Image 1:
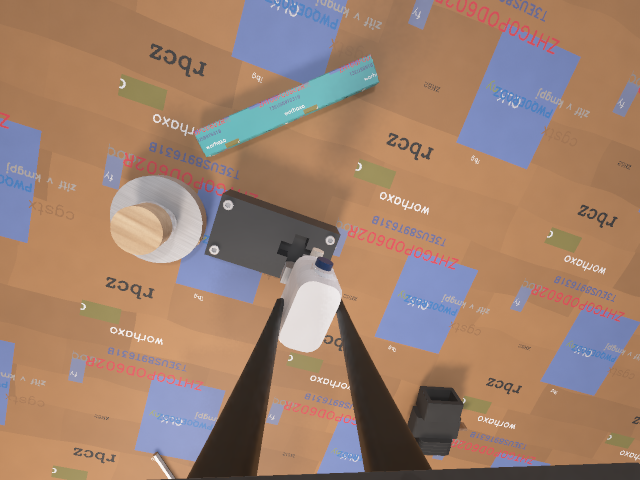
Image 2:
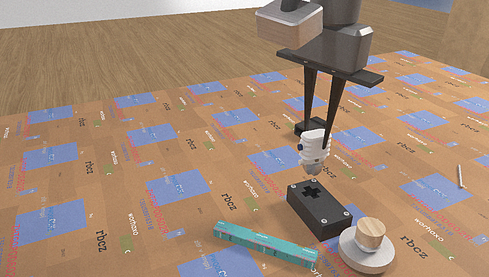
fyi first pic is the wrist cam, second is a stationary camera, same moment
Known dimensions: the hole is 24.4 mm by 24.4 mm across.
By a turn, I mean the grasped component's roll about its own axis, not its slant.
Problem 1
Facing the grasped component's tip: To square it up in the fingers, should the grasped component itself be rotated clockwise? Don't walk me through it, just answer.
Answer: Yes
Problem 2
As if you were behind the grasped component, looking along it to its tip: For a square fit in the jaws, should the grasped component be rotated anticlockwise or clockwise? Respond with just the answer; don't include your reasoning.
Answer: Anticlockwise
